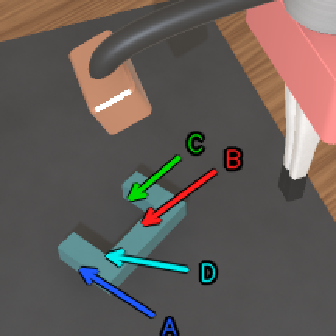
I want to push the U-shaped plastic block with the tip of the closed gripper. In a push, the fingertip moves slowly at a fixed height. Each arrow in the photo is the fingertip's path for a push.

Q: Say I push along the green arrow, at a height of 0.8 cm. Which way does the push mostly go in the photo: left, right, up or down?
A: left

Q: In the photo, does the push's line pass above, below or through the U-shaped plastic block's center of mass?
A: Above it

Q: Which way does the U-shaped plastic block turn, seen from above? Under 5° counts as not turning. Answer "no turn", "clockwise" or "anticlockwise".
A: anticlockwise
